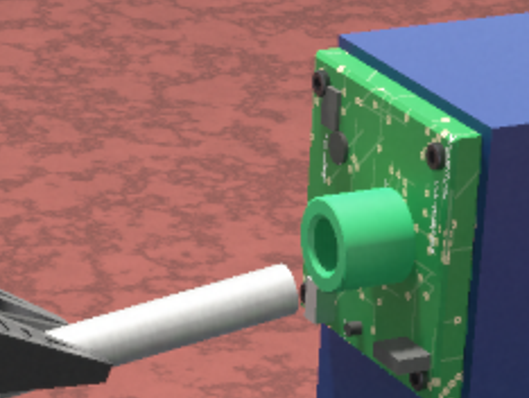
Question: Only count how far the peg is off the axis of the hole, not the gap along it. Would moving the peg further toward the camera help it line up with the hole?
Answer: Yes
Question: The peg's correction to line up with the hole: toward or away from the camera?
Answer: Toward
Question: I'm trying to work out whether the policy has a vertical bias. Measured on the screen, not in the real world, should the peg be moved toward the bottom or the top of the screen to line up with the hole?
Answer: Top
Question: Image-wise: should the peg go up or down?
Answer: Up
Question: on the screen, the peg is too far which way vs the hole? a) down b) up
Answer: a
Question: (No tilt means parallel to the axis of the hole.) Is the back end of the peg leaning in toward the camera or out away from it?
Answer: away
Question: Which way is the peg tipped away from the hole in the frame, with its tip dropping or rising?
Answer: rising
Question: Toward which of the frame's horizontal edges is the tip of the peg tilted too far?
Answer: Toward the top edge
